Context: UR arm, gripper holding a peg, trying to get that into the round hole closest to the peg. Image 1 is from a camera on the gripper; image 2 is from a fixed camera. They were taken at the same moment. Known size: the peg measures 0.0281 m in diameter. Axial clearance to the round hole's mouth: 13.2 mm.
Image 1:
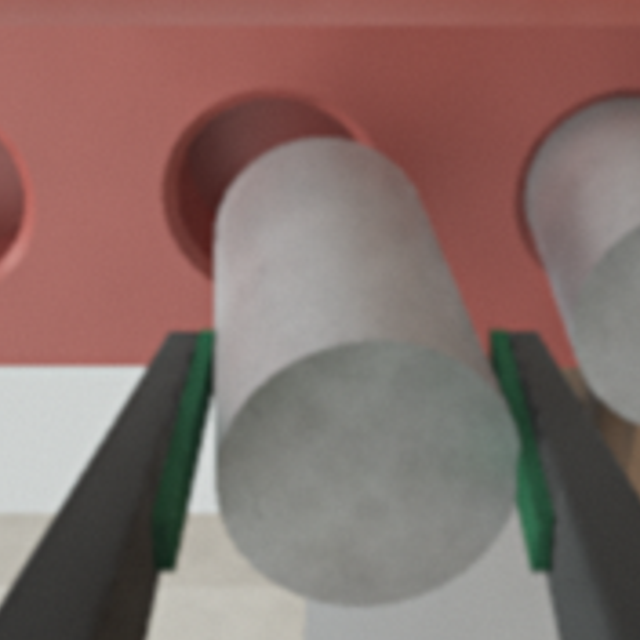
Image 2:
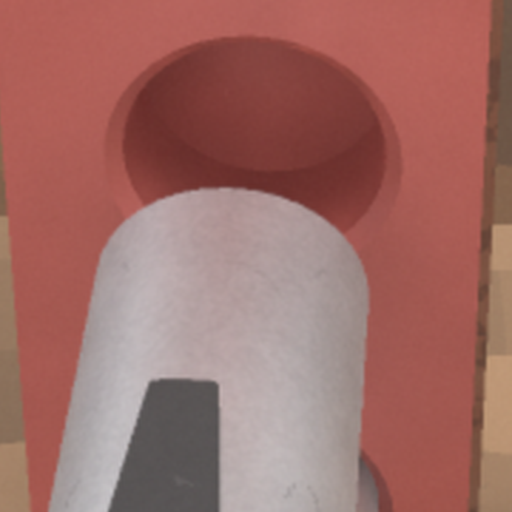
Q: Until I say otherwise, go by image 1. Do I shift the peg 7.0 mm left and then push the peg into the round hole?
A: No. Swing the peg's back end 5 degrees left, pivoting on its tip. Then make that move, and push it straight in.
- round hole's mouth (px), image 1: (274,198)
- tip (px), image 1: (321,239)
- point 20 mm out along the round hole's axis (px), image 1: (266,251)
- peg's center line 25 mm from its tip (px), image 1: (337,317)
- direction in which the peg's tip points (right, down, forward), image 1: [-0.09, -0.39, 0.92]
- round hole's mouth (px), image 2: (252,163)
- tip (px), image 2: (232,291)
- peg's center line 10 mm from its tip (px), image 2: (223,361)
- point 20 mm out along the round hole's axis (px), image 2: (235,279)
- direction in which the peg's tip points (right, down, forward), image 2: [0.02, -0.57, 0.82]
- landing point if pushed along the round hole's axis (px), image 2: (243,215)
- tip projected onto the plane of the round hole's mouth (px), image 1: (323,205)

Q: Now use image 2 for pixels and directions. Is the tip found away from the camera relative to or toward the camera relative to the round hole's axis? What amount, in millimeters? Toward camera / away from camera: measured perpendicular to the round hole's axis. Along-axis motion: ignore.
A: away, 7.0 mm

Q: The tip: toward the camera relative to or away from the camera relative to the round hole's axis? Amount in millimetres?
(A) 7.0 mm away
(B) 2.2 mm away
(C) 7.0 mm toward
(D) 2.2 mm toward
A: A

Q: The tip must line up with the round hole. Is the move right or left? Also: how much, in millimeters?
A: right, 0.2 mm
